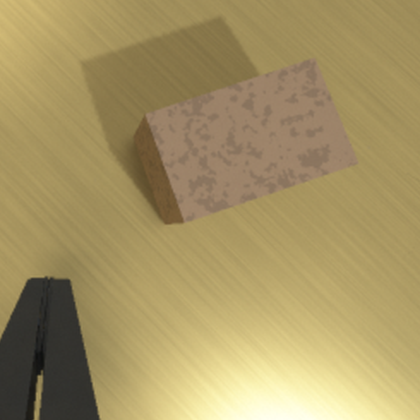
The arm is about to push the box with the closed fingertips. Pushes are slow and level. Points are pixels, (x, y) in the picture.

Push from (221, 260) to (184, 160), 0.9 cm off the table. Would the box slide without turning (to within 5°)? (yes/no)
no

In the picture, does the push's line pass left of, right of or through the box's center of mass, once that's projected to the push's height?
Left of it
